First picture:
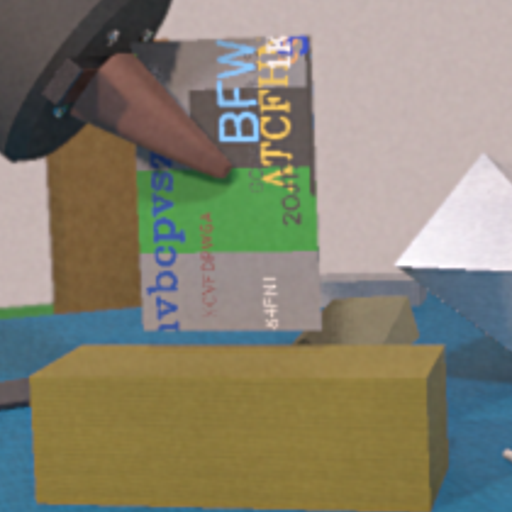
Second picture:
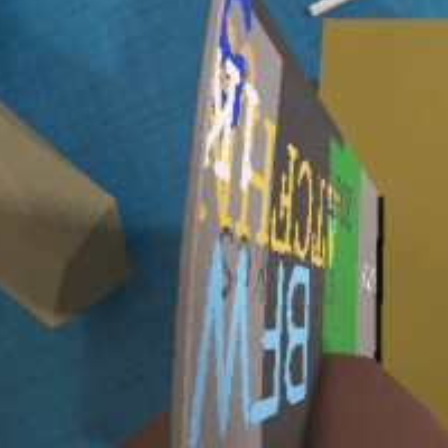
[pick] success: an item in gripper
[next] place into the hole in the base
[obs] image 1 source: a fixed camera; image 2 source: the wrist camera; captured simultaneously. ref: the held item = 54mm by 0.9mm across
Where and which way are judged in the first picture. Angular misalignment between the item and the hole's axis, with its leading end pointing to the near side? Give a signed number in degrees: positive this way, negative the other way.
+1

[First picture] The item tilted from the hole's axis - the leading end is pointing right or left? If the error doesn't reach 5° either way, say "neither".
neither

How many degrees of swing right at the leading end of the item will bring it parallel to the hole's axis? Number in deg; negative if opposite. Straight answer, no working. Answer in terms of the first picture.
0
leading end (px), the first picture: [231, 330]
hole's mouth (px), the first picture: [232, 352]
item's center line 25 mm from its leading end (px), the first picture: [228, 246]
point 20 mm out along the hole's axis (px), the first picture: [229, 285]
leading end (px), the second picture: [371, 352]
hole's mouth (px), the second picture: [375, 350]
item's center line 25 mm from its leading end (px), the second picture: [350, 362]
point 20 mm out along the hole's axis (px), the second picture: [362, 357]
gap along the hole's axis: 6 mm
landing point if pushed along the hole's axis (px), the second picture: [375, 350]
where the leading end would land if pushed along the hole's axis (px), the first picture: [232, 352]

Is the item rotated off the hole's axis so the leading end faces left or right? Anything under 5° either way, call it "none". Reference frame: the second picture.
none
